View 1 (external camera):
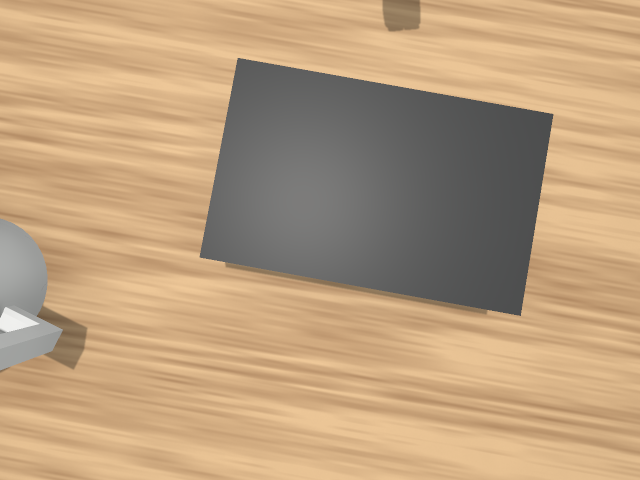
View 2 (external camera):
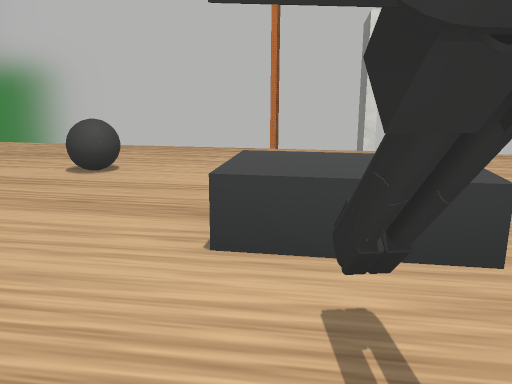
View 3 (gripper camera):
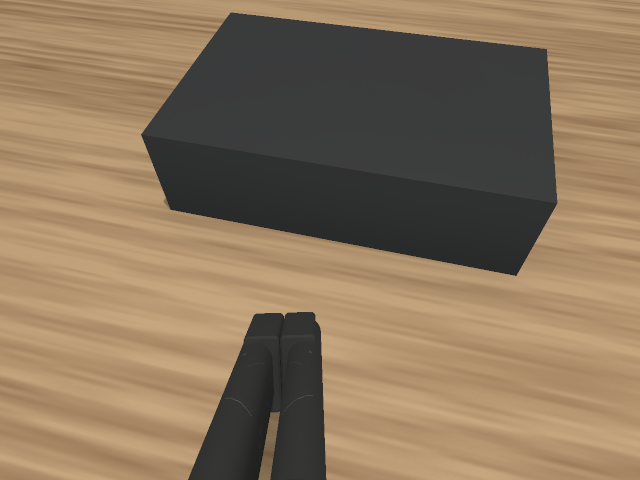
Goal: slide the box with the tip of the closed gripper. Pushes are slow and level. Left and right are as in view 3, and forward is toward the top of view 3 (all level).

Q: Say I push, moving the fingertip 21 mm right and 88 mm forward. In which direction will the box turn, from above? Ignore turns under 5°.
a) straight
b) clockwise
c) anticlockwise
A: a
